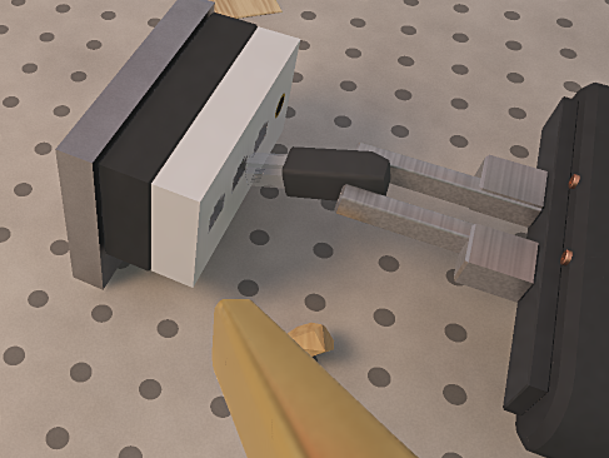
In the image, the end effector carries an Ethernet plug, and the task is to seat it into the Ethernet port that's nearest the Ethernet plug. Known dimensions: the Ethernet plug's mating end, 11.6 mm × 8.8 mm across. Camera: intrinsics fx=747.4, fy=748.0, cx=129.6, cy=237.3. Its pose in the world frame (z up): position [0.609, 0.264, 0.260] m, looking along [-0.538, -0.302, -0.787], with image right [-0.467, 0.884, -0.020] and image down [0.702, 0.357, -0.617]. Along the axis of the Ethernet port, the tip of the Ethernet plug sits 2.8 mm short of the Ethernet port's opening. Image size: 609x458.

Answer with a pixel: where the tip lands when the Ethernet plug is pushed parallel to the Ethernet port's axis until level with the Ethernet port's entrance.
(243, 166)
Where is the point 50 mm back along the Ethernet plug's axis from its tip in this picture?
(385, 178)
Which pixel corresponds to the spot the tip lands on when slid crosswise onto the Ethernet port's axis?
(246, 176)
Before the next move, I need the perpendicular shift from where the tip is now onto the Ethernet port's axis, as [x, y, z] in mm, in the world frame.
[4.2, 0.0, -0.3]
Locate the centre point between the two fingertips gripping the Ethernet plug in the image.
(345, 176)
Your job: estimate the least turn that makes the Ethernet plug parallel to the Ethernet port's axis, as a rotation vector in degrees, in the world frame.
[-16, 0, -4]
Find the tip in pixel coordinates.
(250, 168)
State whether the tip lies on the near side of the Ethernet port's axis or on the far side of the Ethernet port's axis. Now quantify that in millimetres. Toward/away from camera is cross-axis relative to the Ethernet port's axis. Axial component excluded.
Hard to tell from this view: somewhere between 2.0 mm to the near side and 9.0 mm to the far side. A closer look or another angle would help.
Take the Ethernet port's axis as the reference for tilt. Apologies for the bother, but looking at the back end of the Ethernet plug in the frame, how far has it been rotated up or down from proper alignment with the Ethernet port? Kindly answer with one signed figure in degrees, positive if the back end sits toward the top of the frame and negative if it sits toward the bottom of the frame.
+14°
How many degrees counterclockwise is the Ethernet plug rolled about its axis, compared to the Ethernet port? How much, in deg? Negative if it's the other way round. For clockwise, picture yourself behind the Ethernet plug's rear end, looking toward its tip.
1
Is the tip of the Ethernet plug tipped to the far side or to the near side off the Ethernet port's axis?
Far side
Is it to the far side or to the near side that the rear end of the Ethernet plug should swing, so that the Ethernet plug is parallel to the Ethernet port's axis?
Far side
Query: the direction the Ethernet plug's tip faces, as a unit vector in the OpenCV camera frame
[-0.88, -0.11, 0.47]
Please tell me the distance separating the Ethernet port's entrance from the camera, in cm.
29.0 cm
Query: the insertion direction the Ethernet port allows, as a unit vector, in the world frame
[0.00, -1.00, 0.00]
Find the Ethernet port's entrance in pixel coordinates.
(239, 174)
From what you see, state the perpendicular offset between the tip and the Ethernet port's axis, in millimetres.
4.2 mm
